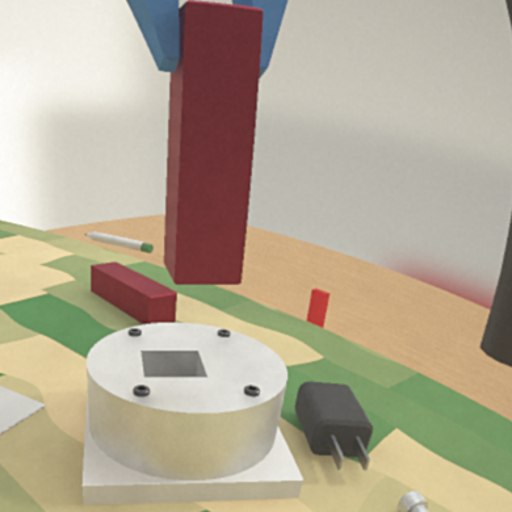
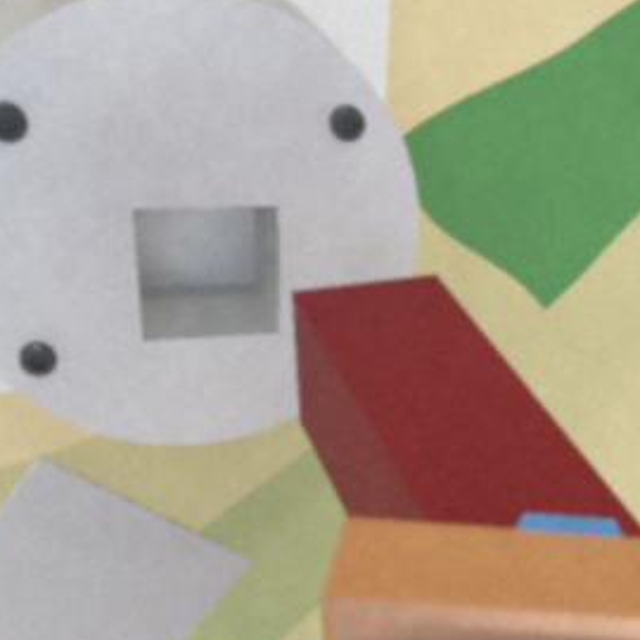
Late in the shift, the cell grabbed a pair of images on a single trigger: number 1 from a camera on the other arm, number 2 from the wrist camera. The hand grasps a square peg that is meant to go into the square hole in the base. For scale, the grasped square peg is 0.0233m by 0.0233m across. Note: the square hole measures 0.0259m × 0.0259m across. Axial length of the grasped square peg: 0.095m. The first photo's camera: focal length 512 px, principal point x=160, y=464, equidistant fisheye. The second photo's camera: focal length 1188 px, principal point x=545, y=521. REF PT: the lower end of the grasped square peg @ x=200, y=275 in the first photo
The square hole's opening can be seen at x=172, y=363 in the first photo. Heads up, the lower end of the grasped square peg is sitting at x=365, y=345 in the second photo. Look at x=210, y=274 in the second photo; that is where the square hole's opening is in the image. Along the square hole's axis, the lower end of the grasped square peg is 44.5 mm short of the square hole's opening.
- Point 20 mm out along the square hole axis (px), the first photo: x=175, y=319
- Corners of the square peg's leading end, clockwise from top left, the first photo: x=166, y=266, x=222, y=266, x=237, y=285, x=176, y=285
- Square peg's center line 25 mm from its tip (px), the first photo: x=205, y=207
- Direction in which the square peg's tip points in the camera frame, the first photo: [-0.03, 0.77, 0.64]
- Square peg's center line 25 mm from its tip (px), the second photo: x=414, y=423
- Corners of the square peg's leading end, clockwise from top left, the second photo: x=296, y=293, x=428, y=277, x=426, y=393, x=303, y=412
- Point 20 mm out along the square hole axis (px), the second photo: x=229, y=320
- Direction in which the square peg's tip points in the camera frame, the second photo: [-0.40, -0.56, 0.72]
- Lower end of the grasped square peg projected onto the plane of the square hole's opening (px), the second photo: x=303, y=242
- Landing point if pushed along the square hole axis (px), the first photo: x=191, y=382
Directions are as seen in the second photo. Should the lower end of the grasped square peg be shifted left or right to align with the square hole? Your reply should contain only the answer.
Left
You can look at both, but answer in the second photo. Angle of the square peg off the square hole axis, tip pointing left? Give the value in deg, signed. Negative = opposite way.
1
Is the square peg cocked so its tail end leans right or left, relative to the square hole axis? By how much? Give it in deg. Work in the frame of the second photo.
Right, 1°
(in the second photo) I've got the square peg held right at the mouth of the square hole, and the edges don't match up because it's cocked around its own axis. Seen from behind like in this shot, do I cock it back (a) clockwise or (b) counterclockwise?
a
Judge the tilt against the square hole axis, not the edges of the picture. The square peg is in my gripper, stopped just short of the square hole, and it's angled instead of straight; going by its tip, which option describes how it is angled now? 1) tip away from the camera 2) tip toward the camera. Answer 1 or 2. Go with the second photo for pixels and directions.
2
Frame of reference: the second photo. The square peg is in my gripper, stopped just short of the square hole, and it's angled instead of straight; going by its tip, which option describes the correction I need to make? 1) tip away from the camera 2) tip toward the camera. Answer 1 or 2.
1
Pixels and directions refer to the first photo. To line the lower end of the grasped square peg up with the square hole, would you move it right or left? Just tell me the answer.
Left
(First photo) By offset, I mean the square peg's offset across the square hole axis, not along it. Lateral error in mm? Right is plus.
8.4 mm
